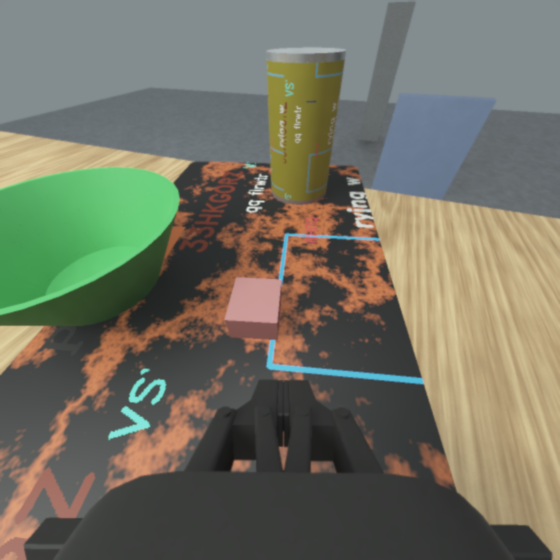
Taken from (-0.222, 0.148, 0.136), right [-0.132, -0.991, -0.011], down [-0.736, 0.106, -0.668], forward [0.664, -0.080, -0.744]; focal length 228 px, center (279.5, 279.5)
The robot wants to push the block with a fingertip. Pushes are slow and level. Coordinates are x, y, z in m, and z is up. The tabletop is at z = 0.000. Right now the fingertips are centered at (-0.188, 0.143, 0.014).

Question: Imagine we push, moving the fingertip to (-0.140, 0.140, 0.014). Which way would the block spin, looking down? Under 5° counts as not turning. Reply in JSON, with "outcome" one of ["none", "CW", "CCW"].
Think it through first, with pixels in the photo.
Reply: The push goes from (283, 393) to (277, 312).
In the photo, it goes mostly up.
The center of mass is at (256, 307).
The push's line passes right of the center of mass.
Pushing up, right of the center of mass, turns it counterclockwise.
Answer: {"outcome": "CCW"}

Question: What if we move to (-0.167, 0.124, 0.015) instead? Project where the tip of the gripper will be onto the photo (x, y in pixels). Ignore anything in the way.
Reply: (310, 348)

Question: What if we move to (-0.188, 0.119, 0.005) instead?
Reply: (327, 392)
